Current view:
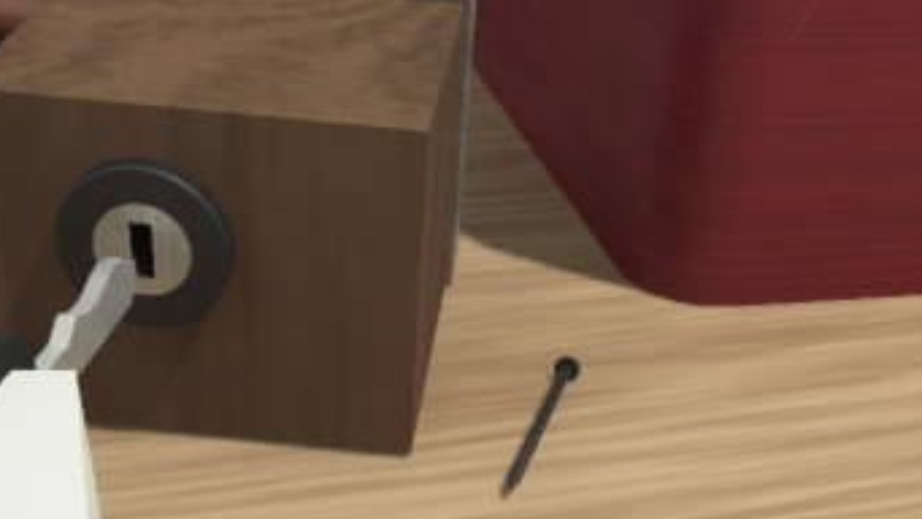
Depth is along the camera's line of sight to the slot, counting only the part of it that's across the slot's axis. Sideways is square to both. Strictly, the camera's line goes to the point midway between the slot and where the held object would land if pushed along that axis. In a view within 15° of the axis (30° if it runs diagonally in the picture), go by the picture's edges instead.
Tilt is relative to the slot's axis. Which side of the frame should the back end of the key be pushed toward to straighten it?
Right

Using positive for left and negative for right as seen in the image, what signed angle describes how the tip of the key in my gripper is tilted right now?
-3°
